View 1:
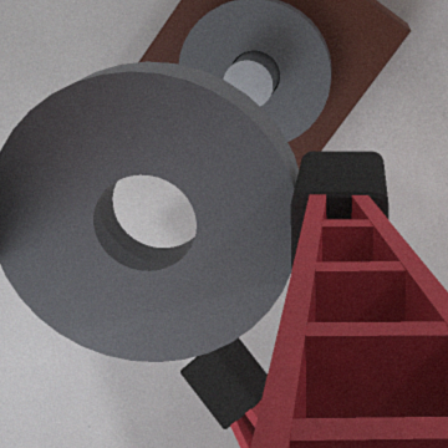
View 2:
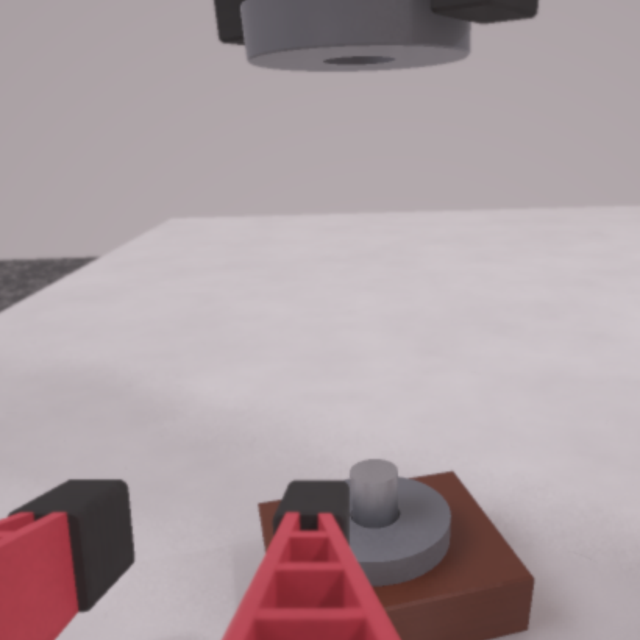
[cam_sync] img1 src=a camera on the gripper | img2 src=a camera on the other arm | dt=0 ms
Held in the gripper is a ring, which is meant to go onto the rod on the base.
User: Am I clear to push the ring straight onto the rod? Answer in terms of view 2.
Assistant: Yes. It's lined up and straight, so guide it straight on.
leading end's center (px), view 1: (160, 203)
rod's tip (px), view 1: (247, 85)
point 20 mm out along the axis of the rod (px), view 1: (234, 102)
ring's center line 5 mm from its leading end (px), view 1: (150, 216)
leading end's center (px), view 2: (359, 60)
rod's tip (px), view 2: (373, 470)
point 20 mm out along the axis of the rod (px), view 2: (371, 397)
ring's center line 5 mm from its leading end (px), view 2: (357, 26)
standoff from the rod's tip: 85 mm
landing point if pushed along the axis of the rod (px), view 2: (374, 470)
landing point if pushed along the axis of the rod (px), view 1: (248, 84)
